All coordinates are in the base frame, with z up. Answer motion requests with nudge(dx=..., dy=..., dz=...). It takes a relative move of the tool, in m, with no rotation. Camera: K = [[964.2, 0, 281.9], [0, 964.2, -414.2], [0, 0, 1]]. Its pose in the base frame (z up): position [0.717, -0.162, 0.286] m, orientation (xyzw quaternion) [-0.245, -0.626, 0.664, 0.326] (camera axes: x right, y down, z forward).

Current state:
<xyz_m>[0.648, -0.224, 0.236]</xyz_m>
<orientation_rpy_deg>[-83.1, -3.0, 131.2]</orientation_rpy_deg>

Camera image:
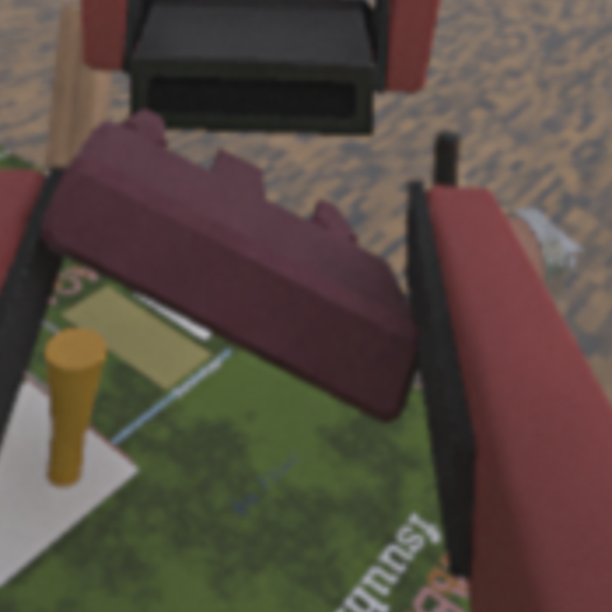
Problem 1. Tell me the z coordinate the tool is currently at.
0.236
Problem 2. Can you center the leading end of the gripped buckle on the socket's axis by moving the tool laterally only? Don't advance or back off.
nudge(dx=-0.001, dy=0.001, dz=-0.001)
